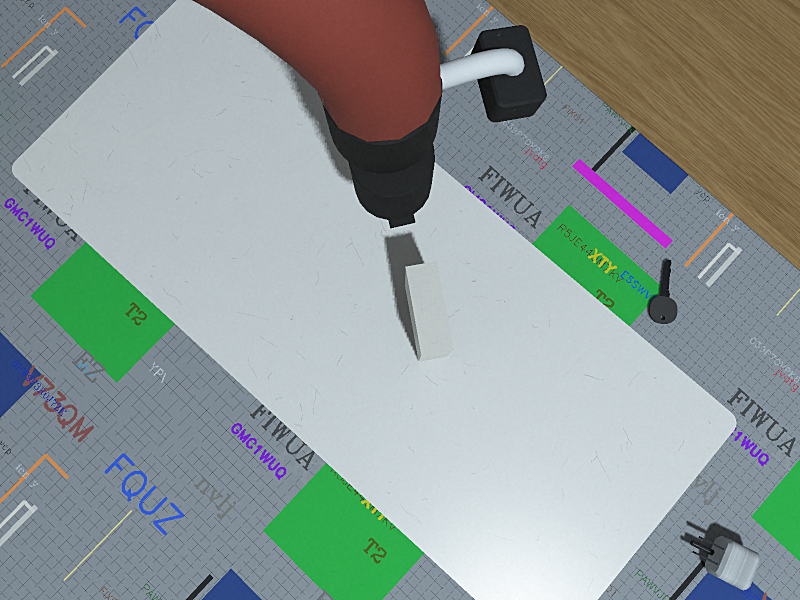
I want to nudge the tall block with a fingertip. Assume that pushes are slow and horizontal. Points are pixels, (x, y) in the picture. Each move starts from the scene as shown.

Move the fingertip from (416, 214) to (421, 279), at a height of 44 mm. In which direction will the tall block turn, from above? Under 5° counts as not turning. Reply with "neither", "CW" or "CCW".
neither

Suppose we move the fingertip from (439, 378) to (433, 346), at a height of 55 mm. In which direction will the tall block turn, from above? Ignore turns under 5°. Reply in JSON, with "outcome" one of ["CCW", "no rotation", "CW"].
{"outcome": "no rotation"}
